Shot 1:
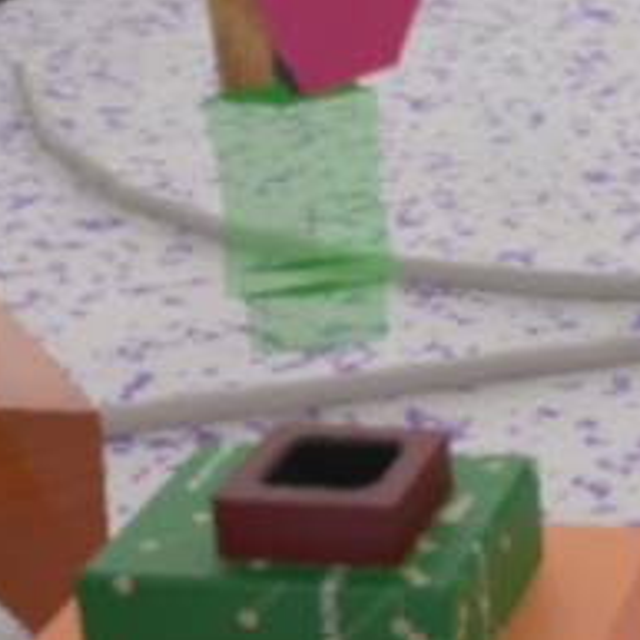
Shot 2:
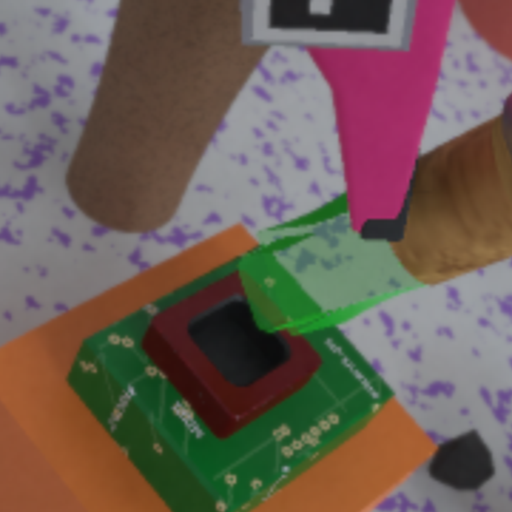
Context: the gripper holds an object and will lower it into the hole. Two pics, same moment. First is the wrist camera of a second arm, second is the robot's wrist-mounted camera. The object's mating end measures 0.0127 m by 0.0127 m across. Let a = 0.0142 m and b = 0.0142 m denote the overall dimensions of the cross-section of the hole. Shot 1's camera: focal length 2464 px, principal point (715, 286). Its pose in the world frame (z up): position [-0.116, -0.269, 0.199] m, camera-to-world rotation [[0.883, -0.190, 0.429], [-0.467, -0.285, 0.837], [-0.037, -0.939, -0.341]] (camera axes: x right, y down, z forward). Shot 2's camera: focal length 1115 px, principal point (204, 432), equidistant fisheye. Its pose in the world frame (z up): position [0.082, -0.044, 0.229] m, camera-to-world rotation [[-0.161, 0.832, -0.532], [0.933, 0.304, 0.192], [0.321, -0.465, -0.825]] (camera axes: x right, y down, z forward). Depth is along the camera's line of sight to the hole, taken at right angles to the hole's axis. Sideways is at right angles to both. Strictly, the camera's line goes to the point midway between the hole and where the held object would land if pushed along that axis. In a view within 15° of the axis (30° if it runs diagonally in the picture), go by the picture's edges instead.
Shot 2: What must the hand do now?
Tilt the object's top 23.7° left, pivoting on its tip. Turn it 11.6° counterclockwise, as seen from its top. Then push it straight in.
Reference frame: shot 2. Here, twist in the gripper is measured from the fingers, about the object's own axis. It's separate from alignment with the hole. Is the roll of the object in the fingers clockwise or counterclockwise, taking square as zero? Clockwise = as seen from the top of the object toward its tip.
counterclockwise
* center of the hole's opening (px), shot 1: (332, 462)
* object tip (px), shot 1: (321, 346)
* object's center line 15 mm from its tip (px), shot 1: (305, 220)
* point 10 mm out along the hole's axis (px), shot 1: (324, 384)
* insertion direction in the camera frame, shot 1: [0.04, 0.94, 0.34]
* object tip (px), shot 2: (272, 291)
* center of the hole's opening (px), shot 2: (240, 339)
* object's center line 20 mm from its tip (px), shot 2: (362, 250)
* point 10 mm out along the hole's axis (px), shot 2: (260, 307)
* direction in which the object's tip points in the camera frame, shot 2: [-0.64, 0.23, 0.73]
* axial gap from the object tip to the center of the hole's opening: 14.8 mm
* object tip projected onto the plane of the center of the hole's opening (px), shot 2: (240, 340)
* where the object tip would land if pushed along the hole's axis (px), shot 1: (332, 461)
